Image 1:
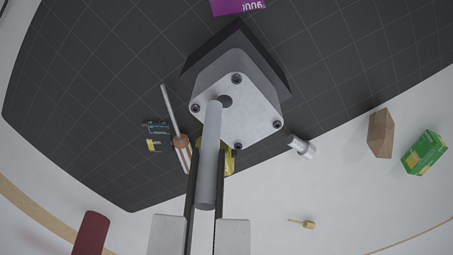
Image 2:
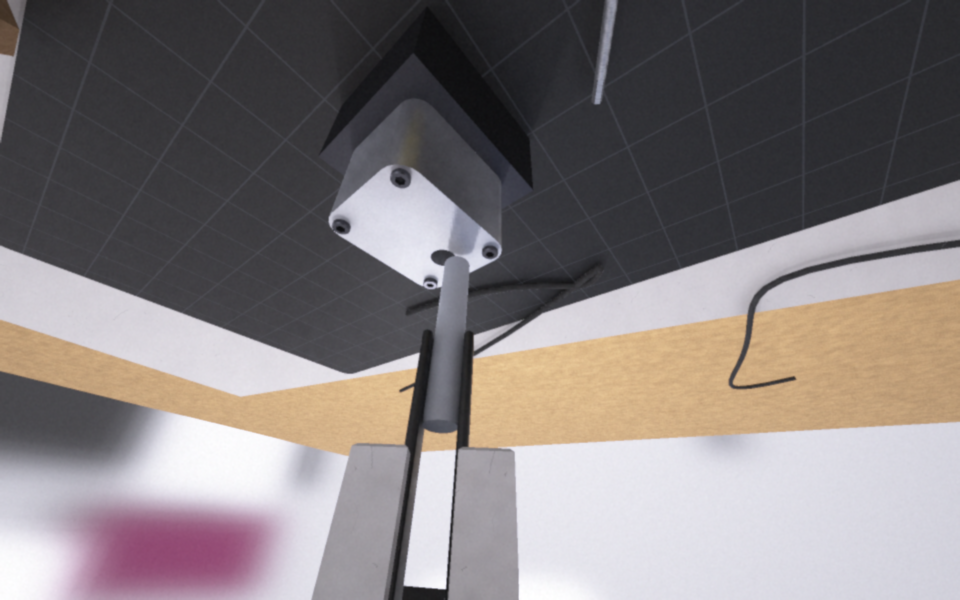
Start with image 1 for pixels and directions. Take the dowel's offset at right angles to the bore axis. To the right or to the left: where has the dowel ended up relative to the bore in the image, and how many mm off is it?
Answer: To the left, 5.7 mm

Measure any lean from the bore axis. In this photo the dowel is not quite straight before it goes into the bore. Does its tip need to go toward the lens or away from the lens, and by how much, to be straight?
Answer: Away from the lens, 8°

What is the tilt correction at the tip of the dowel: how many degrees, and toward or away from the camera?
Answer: 8° away from the camera

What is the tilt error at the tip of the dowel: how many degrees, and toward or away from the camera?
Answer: 8° toward the camera

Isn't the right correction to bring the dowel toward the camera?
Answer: Yes

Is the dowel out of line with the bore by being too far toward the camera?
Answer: No
